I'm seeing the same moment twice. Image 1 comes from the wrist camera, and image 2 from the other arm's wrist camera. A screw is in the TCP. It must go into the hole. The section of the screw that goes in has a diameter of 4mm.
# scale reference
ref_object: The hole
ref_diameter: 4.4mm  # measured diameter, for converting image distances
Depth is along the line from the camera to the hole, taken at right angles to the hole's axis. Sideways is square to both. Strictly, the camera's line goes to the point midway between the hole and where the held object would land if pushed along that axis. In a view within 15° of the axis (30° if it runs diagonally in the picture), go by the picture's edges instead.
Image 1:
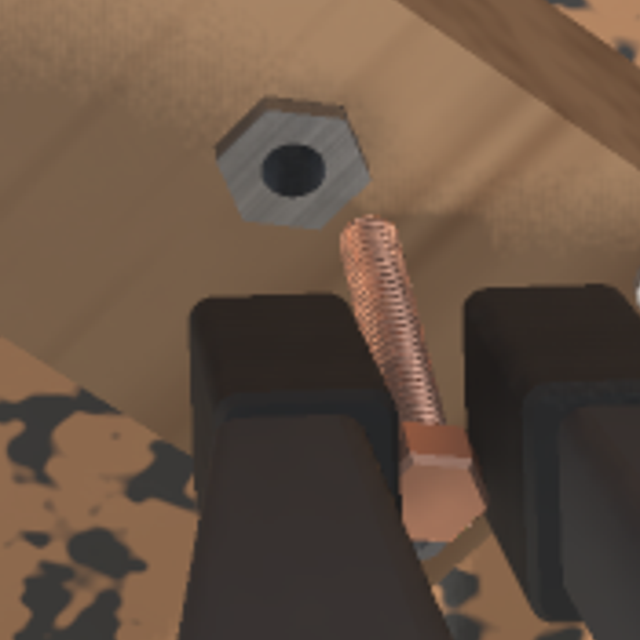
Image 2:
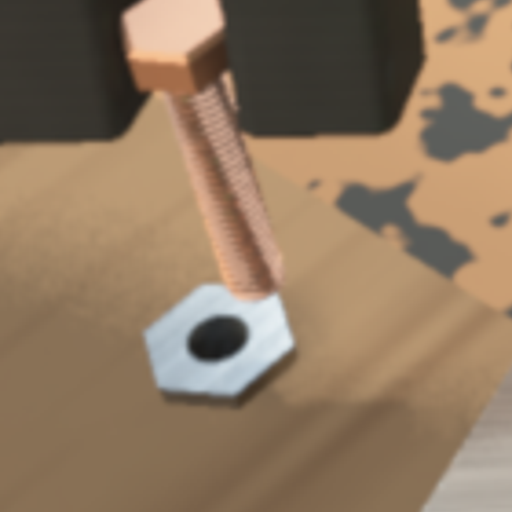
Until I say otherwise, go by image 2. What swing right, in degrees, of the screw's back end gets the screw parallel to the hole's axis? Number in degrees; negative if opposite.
-2
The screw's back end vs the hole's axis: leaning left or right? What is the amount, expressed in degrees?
2° right
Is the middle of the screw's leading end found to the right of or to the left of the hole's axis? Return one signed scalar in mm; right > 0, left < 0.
+3.7
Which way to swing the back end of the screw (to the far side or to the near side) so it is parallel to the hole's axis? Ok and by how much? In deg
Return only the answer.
1° to the far side
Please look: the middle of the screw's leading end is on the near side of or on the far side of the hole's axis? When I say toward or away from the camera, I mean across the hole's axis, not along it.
near side
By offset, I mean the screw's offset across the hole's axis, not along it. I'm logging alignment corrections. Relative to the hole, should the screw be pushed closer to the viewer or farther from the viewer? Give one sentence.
It should be pushed farther from the viewer.
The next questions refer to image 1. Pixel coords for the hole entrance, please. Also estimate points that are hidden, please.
[293, 170]
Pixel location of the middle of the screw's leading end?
[368, 238]
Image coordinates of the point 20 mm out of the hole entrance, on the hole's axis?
[322, 370]
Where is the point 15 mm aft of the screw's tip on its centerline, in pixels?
[406, 396]
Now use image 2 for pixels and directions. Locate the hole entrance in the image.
[218, 338]
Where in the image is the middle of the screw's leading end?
[256, 281]
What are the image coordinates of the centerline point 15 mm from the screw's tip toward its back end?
[206, 123]
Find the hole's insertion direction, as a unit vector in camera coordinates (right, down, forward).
[0.05, 0.66, 0.75]
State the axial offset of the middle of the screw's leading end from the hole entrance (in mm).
6.5
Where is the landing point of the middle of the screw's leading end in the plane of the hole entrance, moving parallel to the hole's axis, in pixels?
[279, 343]
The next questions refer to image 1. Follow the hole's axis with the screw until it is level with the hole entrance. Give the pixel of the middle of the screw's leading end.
[357, 178]
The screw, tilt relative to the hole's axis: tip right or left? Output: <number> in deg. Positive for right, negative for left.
-2
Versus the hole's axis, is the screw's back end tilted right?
yes
